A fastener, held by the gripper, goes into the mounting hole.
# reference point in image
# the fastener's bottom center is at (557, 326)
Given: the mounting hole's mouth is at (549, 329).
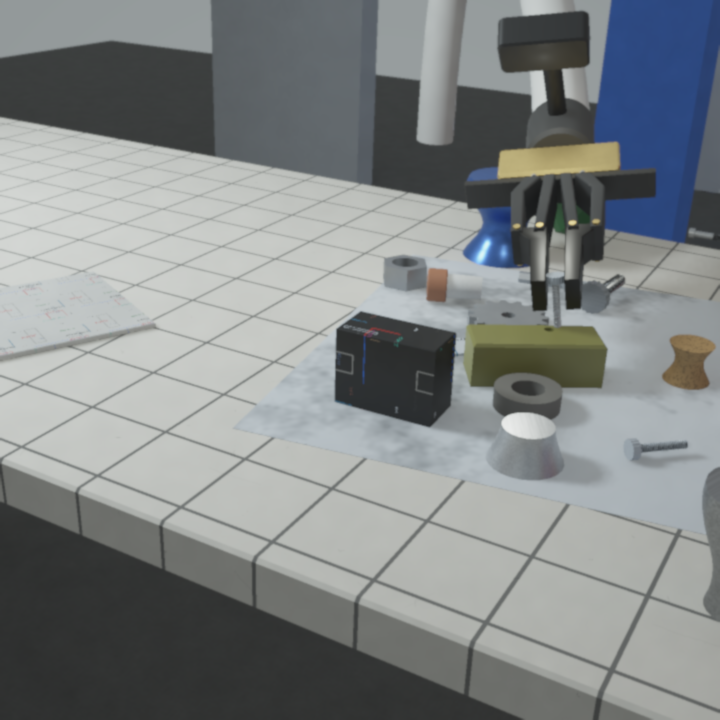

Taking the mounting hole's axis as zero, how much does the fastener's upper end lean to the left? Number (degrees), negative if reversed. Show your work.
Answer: Bottom at (557, 326)
30 mm back along its center line: (555, 281)
If it were straight, that would be at (563, 282)
The difference has a component of 7.8 px to the left
At about 1.63 px/mm, that's 7.8 / 1.63 = 4.8 mm
Its upper end leans asin(4.8 / 30) = 9° that way, so its bottom points to the right
Answer: 9

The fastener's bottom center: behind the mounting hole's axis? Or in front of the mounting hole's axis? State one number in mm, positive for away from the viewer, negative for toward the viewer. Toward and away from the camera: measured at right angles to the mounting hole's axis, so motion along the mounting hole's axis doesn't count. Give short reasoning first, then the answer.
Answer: Bottom at (557, 326), mounting hole at (549, 329)
Gap along the axis ≈ 0.5 mm
Pushed straight in, it lands at (557, 327)
Its miss has a component of 3.2 px away from the viewer
Scale that way ≈ 0.61 px/mm
Offset = 3.2 / 0.61 = 5.2 mm
Answer: 5.2
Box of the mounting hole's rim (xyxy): [544, 327, 554, 331]
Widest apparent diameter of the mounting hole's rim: 10 px
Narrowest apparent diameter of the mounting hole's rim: 4 px
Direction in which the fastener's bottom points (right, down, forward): [0.12, 0.92, 0.38]
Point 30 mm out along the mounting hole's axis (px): (554, 285)
